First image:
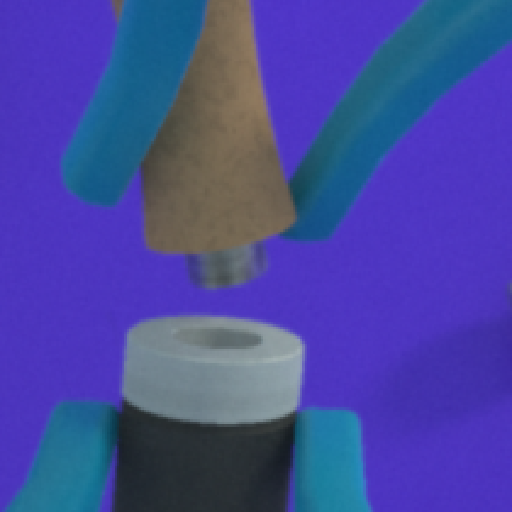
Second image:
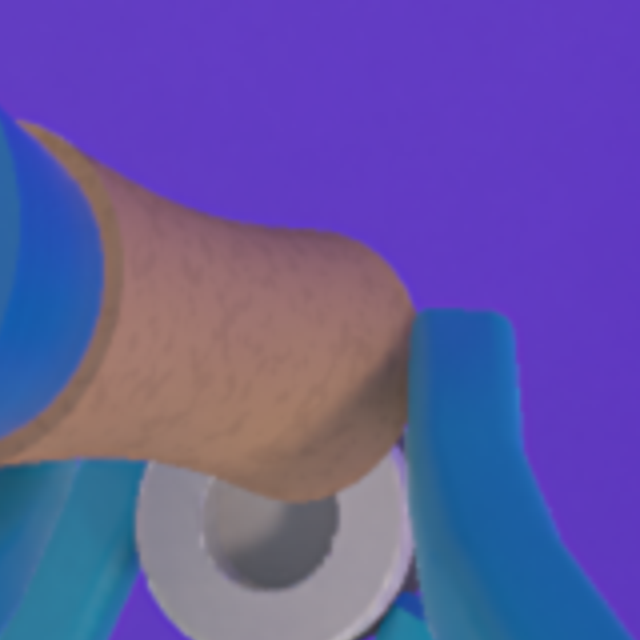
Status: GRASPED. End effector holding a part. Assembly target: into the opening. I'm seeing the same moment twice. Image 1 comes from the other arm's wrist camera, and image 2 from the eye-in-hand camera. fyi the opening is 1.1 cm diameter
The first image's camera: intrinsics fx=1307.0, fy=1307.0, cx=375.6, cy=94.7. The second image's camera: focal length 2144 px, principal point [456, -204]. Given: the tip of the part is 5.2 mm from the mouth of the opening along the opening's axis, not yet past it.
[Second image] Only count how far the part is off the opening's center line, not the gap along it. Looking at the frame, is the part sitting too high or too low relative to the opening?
Too high

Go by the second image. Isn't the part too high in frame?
Yes

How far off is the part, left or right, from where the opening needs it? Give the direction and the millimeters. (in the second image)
6.1 mm right

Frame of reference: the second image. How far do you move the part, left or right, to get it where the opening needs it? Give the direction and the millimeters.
6.1 mm left

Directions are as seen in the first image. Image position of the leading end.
[229, 275]

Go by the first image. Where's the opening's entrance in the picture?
[216, 336]

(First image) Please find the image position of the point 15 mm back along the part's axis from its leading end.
[210, 166]

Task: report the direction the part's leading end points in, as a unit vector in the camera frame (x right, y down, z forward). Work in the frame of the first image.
[0.14, 0.97, 0.18]

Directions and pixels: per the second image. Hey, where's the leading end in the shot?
[336, 370]

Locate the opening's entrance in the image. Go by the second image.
[268, 517]

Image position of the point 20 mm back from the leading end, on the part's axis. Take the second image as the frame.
[215, 343]

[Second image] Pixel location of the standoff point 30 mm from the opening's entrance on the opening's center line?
[181, 510]

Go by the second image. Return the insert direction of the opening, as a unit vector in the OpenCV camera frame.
[0.11, 0.33, 0.94]

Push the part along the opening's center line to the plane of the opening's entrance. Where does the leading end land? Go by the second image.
[346, 375]

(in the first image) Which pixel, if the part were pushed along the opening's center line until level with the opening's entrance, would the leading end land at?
[225, 313]

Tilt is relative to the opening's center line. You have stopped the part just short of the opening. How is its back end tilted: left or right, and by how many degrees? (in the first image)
Left, 15°

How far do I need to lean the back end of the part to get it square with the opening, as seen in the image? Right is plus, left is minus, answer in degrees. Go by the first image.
15°
